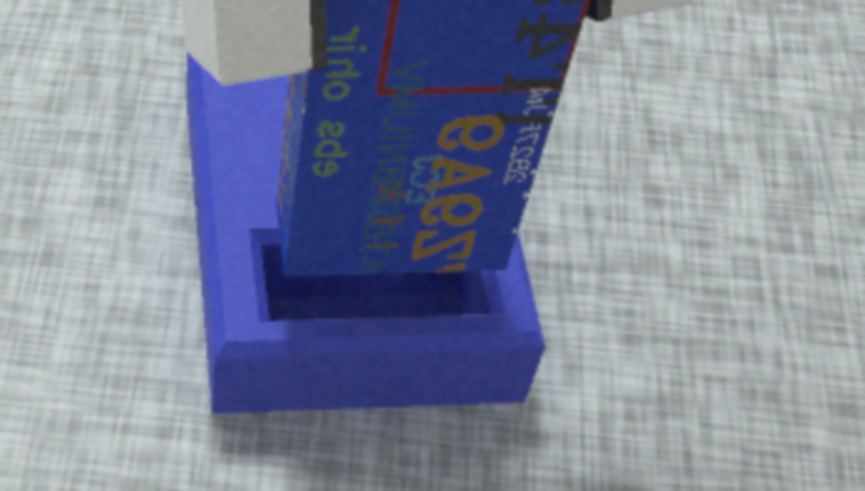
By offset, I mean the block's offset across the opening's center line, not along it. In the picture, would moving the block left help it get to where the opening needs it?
Yes

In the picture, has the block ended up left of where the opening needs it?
No

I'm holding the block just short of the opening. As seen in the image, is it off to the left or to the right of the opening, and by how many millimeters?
To the right, 1.2 mm
